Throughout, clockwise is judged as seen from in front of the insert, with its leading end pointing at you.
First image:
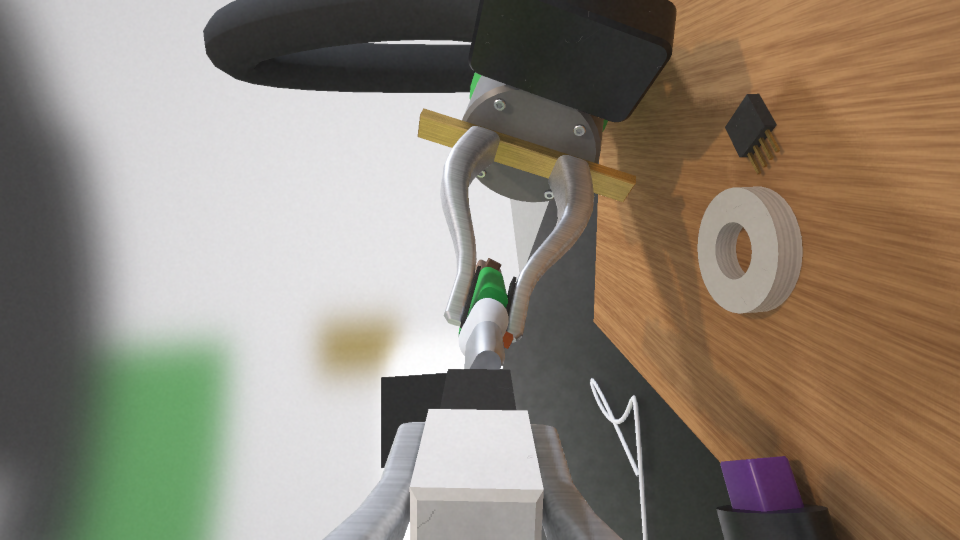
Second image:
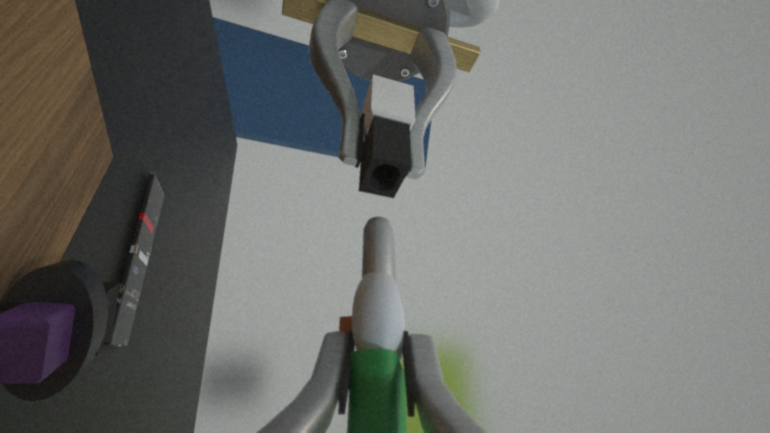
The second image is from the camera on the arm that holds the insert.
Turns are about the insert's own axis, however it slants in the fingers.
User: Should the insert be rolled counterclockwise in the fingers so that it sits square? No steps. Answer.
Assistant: Yes
